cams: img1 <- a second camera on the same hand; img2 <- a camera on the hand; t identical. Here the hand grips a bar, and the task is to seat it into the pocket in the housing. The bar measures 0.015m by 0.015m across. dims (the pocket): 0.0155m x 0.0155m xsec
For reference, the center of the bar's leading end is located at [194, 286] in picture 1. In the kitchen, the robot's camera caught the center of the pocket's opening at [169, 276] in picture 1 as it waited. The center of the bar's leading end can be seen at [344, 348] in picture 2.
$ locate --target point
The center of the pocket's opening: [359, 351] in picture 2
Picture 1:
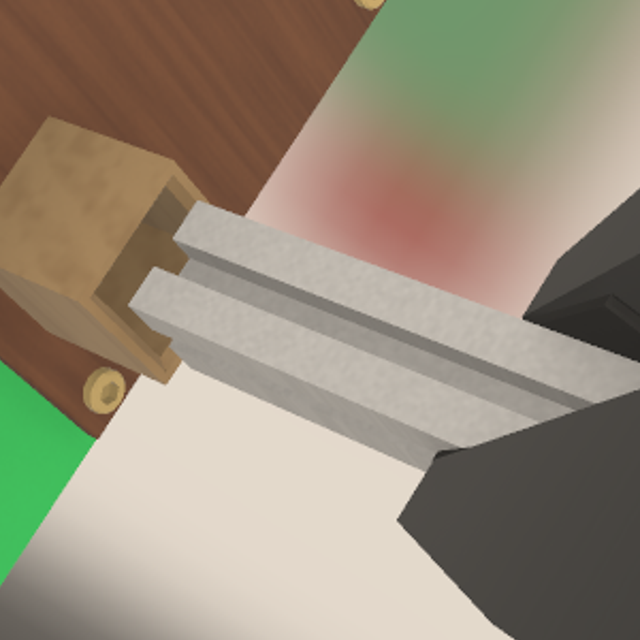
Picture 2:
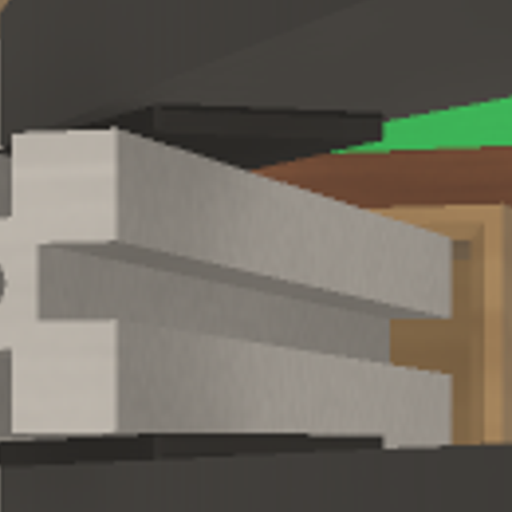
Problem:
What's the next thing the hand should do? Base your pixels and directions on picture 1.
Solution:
It's lined up and straight, so slide it straight in.
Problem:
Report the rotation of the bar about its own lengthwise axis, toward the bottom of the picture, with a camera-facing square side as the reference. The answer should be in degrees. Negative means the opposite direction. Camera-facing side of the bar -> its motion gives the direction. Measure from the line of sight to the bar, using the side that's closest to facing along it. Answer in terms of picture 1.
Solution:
-17
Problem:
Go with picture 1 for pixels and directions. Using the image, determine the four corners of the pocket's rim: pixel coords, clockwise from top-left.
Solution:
[172, 187], [233, 258], [166, 360], [100, 295]
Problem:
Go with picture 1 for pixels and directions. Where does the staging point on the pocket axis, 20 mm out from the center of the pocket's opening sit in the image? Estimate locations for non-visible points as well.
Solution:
[290, 325]
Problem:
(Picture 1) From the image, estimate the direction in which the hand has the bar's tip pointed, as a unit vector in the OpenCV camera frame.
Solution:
[-0.76, -0.36, 0.55]
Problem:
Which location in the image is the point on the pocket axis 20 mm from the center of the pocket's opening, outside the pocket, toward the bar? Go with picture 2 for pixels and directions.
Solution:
[282, 337]
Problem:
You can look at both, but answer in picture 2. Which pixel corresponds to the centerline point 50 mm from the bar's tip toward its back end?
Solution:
[115, 308]
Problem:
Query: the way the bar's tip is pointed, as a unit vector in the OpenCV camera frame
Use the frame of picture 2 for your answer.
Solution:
[0.39, 0.00, 0.92]
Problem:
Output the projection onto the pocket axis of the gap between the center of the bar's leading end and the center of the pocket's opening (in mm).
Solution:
4.3 mm
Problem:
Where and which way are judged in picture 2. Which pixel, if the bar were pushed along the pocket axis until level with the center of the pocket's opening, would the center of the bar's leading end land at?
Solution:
[359, 351]
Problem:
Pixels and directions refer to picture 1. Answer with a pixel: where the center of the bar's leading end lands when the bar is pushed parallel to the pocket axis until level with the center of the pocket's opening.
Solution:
[169, 276]
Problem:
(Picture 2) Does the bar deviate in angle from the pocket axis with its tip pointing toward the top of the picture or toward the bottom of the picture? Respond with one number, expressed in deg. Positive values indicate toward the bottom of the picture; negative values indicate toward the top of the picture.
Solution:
0
